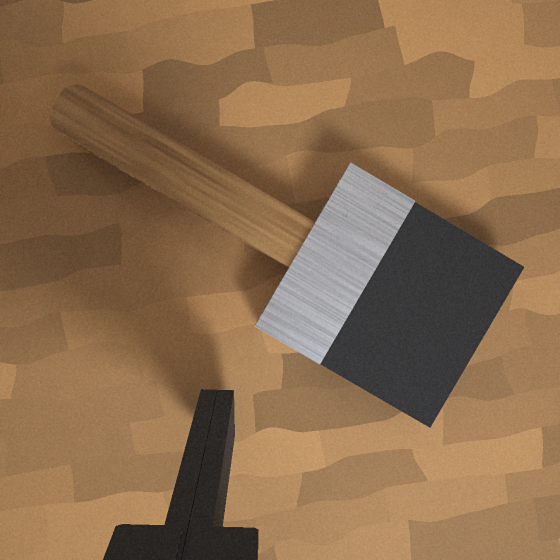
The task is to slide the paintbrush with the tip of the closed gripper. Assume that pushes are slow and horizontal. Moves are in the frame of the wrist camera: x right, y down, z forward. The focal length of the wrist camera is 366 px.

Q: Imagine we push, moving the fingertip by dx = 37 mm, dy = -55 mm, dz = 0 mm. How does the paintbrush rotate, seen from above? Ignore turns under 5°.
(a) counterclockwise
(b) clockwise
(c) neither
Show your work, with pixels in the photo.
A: The push goes from (218, 413) to (322, 260).
In the photo, it goes mostly up.
The center of mass is at (320, 257).
The push's line passes through the center of mass.
Pushing up, through the center of mass, slides it with almost no turn.
Answer: c

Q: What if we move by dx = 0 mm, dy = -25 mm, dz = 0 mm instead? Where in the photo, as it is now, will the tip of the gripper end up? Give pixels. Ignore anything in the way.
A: (218, 342)

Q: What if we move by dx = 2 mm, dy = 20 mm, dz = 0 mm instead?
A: (224, 469)

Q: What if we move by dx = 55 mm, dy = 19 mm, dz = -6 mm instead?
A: (376, 473)

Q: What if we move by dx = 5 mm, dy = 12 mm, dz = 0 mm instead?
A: (231, 445)

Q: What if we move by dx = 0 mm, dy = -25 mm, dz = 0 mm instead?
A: (218, 343)
